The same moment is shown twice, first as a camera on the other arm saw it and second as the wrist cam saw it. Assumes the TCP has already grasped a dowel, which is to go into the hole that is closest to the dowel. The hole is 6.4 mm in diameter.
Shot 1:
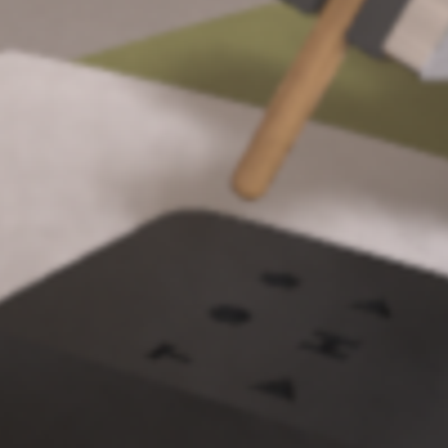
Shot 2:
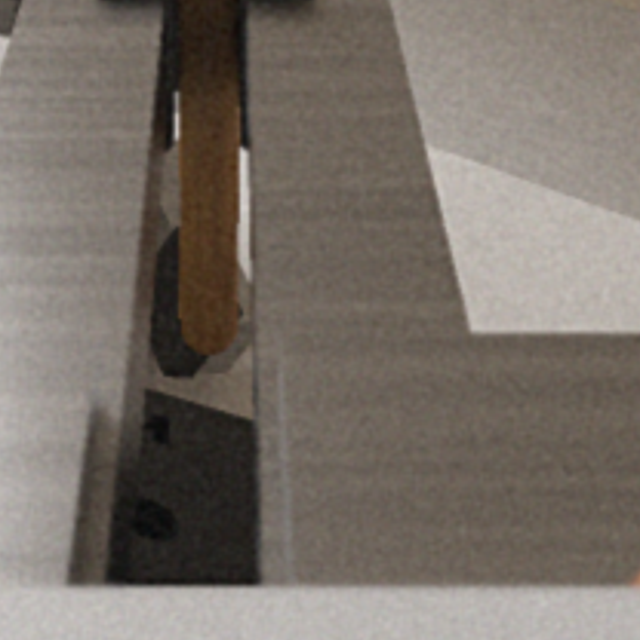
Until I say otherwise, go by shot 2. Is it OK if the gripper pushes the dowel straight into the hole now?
Not yet. Swing the dowel's top 18.0° right and 12.5° away from the camera, pivoting on its tip. Then slide it straight in.
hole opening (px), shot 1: (229, 314)
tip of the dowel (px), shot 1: (241, 197)
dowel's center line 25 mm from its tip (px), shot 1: (329, 40)
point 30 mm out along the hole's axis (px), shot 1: (250, 110)
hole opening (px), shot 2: (147, 518)
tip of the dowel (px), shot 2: (210, 349)
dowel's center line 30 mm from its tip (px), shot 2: (208, 53)
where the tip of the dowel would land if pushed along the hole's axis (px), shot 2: (146, 515)
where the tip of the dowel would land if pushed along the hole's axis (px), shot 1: (229, 315)
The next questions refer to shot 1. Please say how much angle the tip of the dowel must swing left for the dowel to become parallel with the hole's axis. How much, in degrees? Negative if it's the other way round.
-21.7
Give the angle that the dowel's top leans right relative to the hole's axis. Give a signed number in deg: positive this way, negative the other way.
21.7
